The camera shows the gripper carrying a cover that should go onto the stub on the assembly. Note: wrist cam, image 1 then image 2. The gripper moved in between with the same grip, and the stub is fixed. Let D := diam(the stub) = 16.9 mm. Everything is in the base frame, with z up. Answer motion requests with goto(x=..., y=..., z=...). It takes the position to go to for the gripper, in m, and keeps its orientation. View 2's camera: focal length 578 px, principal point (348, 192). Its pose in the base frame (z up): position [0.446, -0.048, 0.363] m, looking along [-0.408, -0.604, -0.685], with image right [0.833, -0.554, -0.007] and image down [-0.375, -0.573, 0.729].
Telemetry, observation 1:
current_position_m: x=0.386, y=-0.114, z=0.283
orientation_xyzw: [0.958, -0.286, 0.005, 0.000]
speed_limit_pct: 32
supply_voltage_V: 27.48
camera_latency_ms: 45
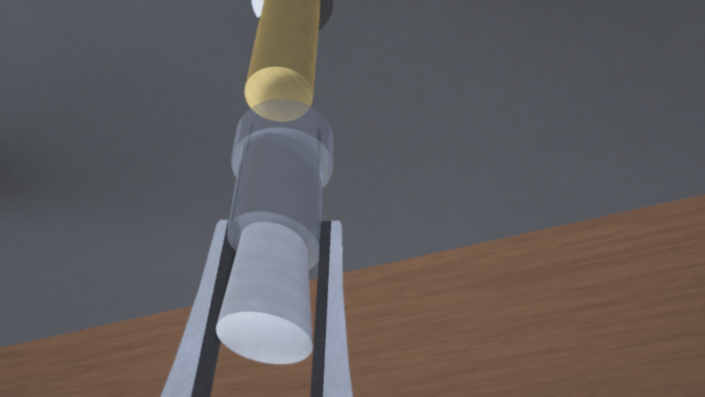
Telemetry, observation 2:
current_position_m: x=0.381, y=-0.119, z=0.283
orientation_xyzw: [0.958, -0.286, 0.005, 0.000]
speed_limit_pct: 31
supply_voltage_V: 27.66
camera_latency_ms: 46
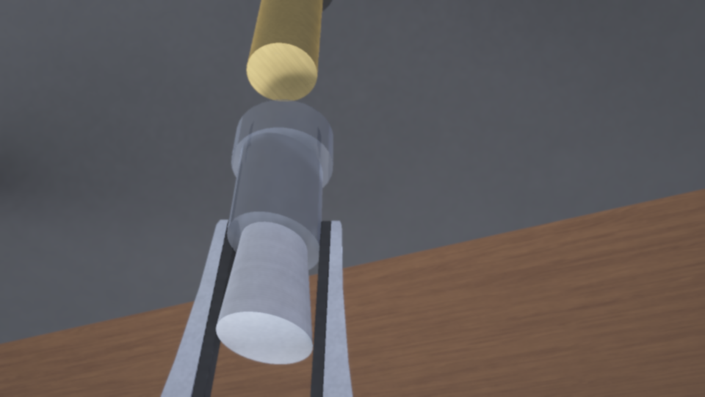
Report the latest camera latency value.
46 ms
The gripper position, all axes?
x=0.381, y=-0.119, z=0.283
